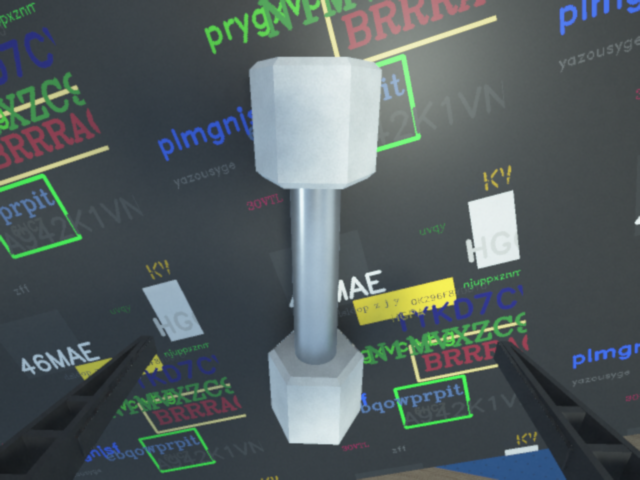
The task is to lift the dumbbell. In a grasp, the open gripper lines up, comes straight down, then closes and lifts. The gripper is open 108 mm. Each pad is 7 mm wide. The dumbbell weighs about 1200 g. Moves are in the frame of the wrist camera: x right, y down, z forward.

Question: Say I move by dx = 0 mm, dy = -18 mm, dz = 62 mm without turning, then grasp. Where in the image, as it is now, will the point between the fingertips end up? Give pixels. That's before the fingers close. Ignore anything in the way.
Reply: (321, 272)

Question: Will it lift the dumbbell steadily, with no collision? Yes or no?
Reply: No

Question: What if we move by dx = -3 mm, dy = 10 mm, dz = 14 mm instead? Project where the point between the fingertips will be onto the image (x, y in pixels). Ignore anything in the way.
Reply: (314, 361)

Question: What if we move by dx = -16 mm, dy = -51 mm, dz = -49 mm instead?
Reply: (234, 146)

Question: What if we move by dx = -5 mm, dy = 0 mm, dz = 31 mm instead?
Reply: (310, 323)

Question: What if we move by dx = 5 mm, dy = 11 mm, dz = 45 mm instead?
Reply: (333, 341)
